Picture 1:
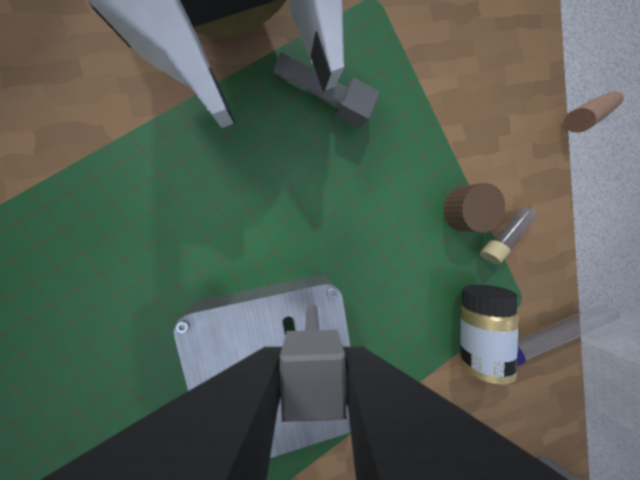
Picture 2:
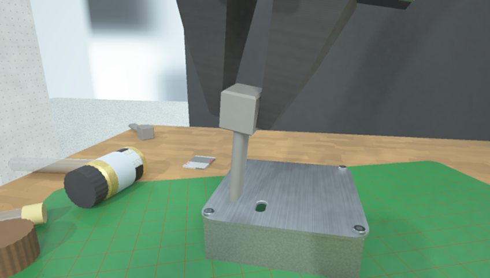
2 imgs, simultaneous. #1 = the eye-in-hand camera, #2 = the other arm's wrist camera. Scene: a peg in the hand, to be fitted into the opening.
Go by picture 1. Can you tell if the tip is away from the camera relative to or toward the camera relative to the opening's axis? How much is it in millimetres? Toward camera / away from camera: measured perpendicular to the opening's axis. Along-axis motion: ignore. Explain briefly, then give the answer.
Picture 1: tip at (312, 315), opening at (289, 327)
Picture 2: tip at (235, 195), opening at (260, 206)
Let g be the gap along the axis, d the offset away from picture 1's camera, and s the offset to the right in picture 1
s ≈ 13.3 mm
In picture 1 it looks -3.7 mm out along the axis: 0.45 g + 0.89 d - 0.1 s = -3.7
In picture 2 it looks 5.4 mm out along the axis: 0.87 g + 0.49 d + 0.06 s = 5.4
Solving: g = 9.5 mm, d = -7.5 mm
So: Toward, 7.5 mm
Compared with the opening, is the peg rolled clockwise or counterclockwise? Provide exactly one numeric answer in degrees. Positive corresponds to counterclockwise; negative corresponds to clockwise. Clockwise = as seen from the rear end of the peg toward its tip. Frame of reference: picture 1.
-9
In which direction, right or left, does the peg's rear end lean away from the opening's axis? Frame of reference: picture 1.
Left
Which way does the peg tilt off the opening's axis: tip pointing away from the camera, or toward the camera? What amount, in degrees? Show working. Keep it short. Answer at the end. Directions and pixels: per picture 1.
Tip at (312, 315)
50 mm back along its center line: (313, 367)
If it were straight, that would be at (337, 385)
The difference has a component of 22.2 px toward the camera
At about 3.03 px/mm, that's 22.2 / 3.03 = 7.3 mm
Its rear end leans asin(7.3 / 50) = 8° that way, so its tip points away from the camera
So: Away, 8 degrees
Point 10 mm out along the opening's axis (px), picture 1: (290, 336)
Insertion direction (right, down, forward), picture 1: [-0.16, -0.09, 0.98]
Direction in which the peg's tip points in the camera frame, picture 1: [-0.01, 0.03, 1.00]
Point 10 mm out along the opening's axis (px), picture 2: (261, 190)
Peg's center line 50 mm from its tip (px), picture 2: (243, 111)
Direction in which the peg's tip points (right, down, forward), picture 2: [-0.09, 0.89, 0.44]
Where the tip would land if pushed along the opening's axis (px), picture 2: (236, 210)
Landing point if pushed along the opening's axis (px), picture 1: (309, 308)
